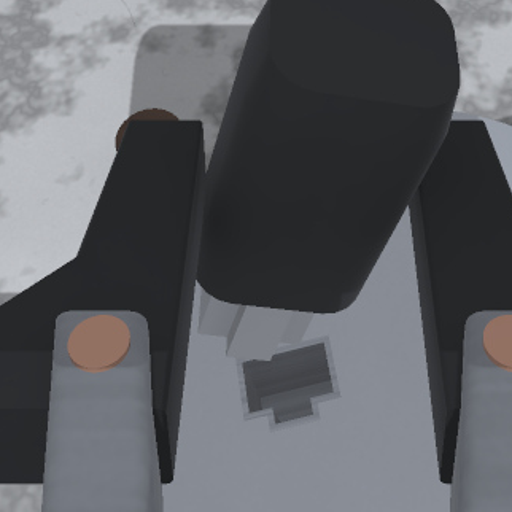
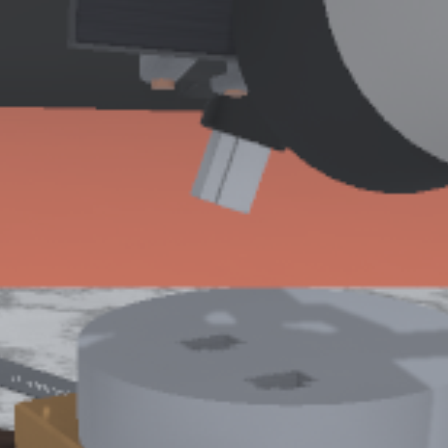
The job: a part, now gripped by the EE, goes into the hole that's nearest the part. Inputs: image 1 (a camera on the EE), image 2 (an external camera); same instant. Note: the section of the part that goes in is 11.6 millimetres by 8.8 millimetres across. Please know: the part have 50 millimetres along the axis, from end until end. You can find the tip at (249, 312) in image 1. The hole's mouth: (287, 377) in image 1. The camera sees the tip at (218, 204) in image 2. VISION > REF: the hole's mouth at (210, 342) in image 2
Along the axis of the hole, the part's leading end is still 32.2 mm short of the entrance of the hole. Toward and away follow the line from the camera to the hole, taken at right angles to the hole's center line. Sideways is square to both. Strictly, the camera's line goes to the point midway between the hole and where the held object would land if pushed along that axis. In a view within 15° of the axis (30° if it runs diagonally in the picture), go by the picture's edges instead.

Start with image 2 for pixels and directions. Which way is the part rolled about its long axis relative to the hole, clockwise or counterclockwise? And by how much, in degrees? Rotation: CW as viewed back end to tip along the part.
clockwise, 11°
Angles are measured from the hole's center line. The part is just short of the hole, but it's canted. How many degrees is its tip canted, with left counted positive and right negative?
+19°
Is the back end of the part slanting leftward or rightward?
It slants rightward.
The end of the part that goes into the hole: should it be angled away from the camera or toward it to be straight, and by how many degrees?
Away from the camera, 12°
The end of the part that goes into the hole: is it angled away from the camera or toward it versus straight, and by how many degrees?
Toward the camera, 12°
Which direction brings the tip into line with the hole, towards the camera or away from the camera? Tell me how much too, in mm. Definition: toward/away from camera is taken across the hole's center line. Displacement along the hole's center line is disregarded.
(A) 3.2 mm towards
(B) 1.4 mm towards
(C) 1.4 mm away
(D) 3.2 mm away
D
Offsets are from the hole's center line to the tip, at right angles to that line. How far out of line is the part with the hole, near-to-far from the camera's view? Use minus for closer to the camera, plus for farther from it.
-3.2 mm
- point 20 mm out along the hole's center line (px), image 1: (262, 322)
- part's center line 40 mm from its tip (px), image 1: (336, 105)
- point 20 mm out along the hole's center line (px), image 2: (210, 255)
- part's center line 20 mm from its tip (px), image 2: (249, 116)
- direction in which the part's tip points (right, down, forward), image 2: [-0.31, 0.94, 0.11]
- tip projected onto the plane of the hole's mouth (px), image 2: (218, 346)
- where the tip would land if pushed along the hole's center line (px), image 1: (292, 404)
